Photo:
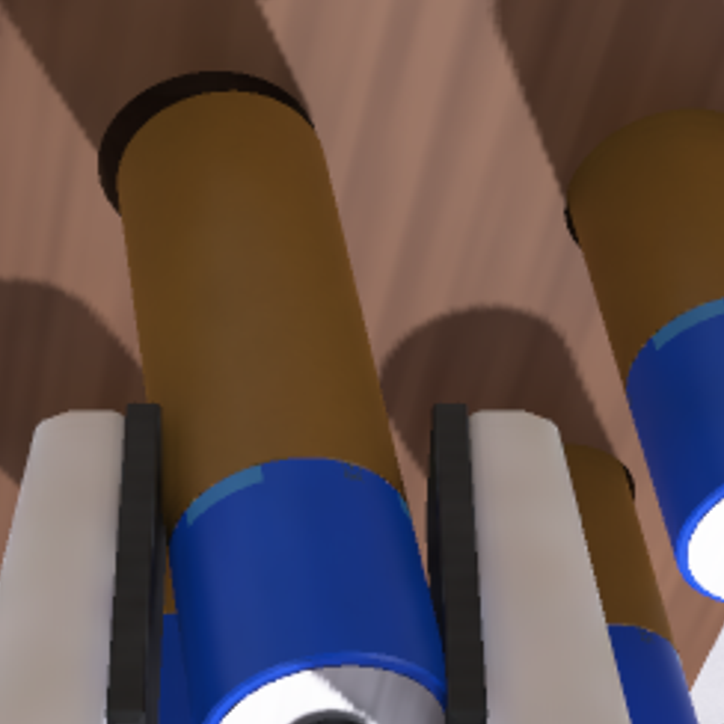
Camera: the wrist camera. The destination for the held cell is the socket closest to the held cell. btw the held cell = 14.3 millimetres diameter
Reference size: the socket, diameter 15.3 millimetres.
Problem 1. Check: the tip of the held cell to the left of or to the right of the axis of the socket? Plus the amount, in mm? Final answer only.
0.7 mm right
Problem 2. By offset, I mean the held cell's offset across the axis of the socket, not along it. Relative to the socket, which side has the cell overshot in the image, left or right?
Right
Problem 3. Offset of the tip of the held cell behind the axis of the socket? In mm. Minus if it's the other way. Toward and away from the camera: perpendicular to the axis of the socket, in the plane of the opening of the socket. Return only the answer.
-0.4
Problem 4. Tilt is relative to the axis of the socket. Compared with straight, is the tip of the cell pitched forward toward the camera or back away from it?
The tip is pitched back away from the camera.
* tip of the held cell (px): (221, 174)
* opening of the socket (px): (208, 160)
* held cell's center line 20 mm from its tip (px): (258, 371)
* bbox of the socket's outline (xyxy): [97, 70, 318, 244]
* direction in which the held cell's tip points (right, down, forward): [-0.14, -0.72, 0.68]
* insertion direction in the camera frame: [-0.12, -0.75, 0.65]
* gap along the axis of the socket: 2.1 mm
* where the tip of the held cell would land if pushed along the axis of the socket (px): (218, 154)
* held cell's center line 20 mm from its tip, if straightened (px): (254, 381)
